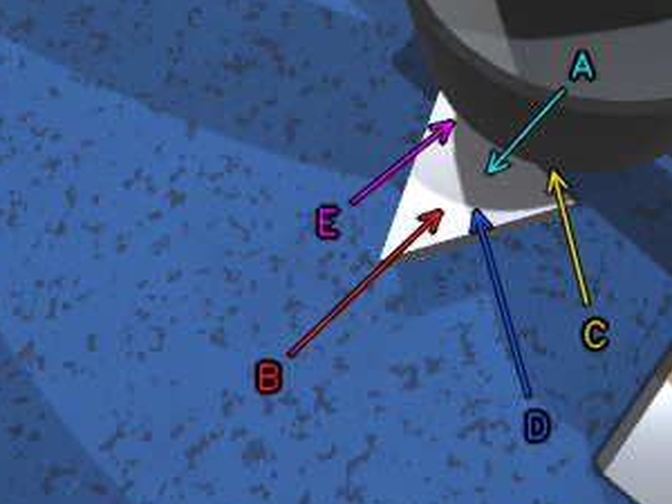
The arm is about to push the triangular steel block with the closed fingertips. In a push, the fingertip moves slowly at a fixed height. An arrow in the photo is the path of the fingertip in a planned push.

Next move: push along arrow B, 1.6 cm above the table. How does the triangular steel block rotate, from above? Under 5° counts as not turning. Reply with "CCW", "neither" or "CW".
neither
